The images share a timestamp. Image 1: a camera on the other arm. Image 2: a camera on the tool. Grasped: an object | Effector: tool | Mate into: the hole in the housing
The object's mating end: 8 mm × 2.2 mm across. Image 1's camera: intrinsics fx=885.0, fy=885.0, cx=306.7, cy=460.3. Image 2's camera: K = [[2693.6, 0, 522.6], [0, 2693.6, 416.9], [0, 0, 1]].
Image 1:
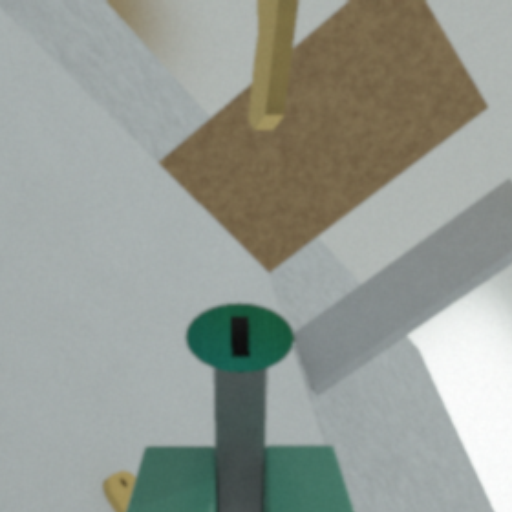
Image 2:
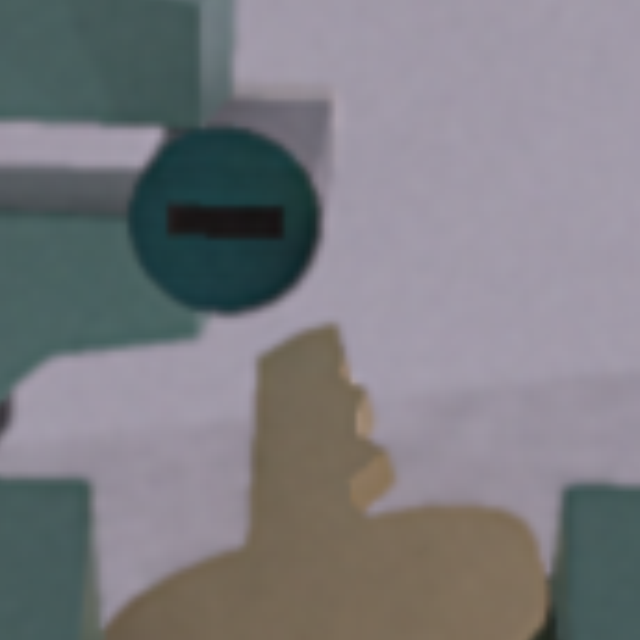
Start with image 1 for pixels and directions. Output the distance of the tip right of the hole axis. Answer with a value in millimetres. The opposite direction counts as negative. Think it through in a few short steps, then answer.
Tip at (260, 125), hole at (240, 336)
Gap along the axis ≈ 24.6 mm
Pushed straight in, it lands at (257, 298)
Its miss has a component of 16.5 px right
Scale that way ≈ 7.54 px/mm
Offset = 16.5 / 7.54 = 2.2 mm
Answer: 2.2
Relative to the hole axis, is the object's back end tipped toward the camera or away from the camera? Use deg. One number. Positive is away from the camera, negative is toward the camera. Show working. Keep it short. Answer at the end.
If it were straight, the object would be seen about 63° from end-on
It's seen about 67° from end-on
Its back end leans 67 - 63 = 4° away from the camera, so its tip points toward the camera
Answer: 4
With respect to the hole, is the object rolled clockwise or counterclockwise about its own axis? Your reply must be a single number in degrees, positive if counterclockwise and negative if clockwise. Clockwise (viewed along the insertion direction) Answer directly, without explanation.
15
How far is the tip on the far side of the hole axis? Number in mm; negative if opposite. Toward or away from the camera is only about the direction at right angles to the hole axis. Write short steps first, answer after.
Image 1: tip at (260, 125), hole at (240, 336)
Image 2: tip at (323, 341), hole at (225, 221)
Let g be the gap along the axis, d the offset away from image 1's camera, and s the offset to the right in image 1
s ≈ 2.2 mm
In image 1 it looks 24.2 mm out along the axis: 0.77 g + 0.63 d - 0.01 s = 24.2
In image 2 it looks 8.5 mm across the axis (right is positive): 0.95 d + 0.32 s = 8.5
Solving: g = 24.7 mm, d = 8.2 mm
Answer: 8.2
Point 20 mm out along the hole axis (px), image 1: (240, 198)
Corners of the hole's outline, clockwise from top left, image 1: (230, 316), (248, 316), (250, 357), (230, 357)
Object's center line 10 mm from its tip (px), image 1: (271, 35)
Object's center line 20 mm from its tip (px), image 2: (324, 459)
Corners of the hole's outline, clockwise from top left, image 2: (168, 203), (283, 207), (282, 240), (167, 236)
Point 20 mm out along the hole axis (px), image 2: (200, 284)
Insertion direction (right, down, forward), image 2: [-0.03, -0.27, 0.96]
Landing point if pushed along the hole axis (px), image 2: (338, 258)
